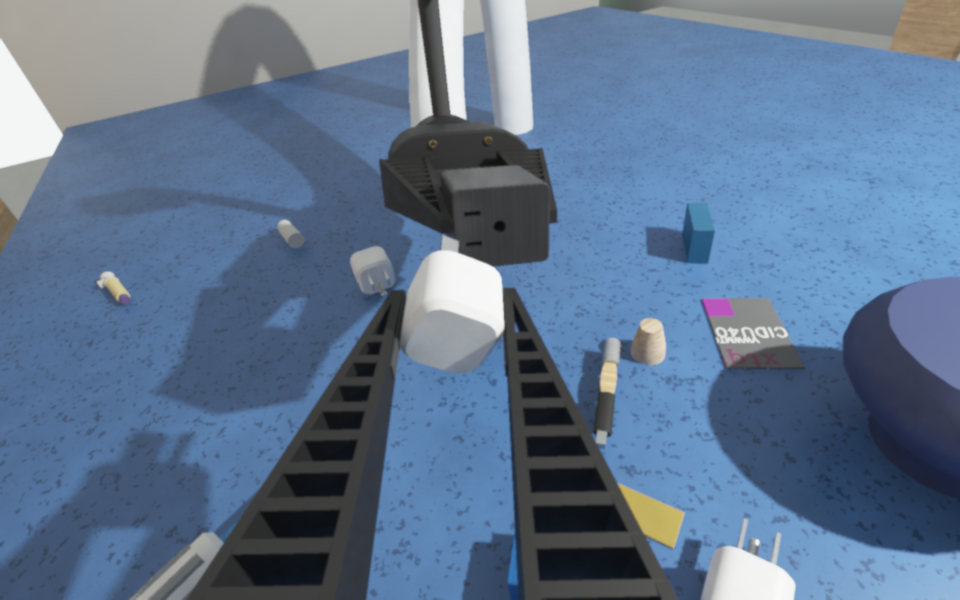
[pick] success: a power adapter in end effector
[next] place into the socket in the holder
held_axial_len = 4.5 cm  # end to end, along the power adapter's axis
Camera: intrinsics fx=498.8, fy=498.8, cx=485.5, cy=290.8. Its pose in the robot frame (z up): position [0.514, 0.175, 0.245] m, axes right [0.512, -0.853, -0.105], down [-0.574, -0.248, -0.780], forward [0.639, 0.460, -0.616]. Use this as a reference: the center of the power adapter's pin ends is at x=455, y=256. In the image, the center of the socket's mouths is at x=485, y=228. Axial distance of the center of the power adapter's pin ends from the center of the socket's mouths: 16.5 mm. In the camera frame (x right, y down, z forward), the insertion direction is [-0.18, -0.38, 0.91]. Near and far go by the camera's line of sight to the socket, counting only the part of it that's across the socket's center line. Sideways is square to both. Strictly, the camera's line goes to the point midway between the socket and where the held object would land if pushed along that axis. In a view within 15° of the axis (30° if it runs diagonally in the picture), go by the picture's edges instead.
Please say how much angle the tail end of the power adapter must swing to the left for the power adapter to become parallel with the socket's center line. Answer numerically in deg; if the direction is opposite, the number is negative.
-16
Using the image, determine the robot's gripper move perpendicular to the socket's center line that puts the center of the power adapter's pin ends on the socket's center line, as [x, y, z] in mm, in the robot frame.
[11.1, -10.5, 3.4]
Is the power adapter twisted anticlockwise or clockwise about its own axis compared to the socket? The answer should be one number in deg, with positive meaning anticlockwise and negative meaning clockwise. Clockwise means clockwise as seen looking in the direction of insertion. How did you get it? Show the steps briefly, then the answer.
Across its tip, its midline runs from x=435, y=248 to x=475, y=264
Matched to the socket, that would run from x=434, y=257 to x=477, y=256
So it's rolled about 27° clockwise
So: -27
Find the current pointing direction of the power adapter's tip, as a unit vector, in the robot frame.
[0.85, 0.52, 0.04]
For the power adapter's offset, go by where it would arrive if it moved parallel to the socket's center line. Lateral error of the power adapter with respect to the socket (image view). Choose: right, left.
Left
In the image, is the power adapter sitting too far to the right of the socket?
No
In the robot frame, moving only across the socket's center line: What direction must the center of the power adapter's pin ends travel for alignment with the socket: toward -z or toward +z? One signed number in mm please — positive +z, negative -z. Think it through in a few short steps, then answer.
Move to the right ≈ 15.6 mm, along [0.71, -0.65, 0.28]
Move away from the viewer ≈ 1.1 mm, along [0.03, -0.37, -0.93]
z: 15.6 × 0.28 + 1.1 × -0.93 = 3.3 mm
So: 3.3
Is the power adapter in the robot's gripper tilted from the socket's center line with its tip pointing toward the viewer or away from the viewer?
toward
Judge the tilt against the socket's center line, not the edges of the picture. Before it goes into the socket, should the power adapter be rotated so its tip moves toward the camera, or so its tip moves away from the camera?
It should be rotated so its tip moves away from the camera.
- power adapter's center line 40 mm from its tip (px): x=451, y=331
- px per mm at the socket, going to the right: 2.5
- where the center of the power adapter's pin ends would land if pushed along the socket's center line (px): x=450, y=243
